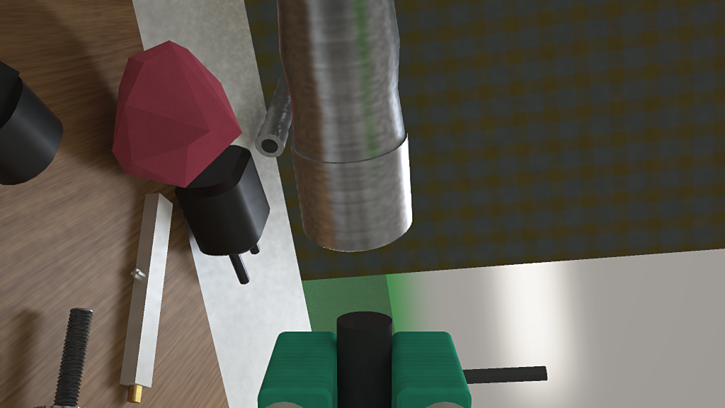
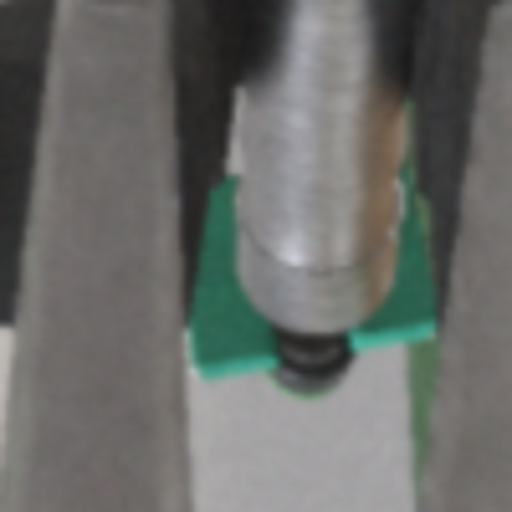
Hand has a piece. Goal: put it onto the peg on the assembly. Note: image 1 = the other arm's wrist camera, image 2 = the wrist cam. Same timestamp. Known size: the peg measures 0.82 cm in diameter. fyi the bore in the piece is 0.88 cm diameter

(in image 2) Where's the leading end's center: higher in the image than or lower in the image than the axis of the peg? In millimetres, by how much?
Higher, 3.8 mm

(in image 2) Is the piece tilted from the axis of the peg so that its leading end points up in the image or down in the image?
Down

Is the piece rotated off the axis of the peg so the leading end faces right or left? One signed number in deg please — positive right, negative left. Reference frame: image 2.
0
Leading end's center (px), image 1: (357, 221)
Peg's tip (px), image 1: (364, 320)
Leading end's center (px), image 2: (316, 263)
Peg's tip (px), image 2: (312, 315)
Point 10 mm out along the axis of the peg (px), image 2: (313, 307)
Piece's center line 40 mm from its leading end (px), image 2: (328, 29)
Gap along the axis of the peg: 15.3 mm
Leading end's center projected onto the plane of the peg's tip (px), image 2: (314, 278)
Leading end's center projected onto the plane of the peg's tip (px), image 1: (357, 328)

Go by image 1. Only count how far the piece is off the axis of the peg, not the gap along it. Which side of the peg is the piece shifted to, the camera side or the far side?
The camera side, 3.7 mm.
